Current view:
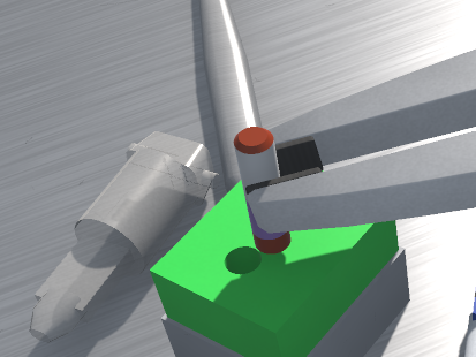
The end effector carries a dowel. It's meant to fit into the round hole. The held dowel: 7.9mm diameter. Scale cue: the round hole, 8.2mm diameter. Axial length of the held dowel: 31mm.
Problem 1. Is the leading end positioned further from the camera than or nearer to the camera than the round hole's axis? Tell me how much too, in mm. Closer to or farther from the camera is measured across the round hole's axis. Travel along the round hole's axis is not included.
Further, 0.8 mm
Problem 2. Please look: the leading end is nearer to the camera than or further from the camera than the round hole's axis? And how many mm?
Further, 0.8 mm
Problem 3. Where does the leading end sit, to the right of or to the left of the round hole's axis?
Right
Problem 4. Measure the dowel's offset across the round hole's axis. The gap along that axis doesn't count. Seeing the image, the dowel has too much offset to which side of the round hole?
The right
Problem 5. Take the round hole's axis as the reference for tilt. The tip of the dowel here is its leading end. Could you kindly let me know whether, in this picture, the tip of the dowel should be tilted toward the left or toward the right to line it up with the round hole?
The tip should be tilted toward the right.
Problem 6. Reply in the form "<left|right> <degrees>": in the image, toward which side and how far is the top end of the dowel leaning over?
right 2
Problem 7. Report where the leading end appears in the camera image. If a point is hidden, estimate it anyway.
[273, 244]
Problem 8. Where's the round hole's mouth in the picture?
[242, 260]
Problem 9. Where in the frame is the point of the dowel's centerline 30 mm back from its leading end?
[253, 140]
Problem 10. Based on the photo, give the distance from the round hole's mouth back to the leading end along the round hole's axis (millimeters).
1.9 mm
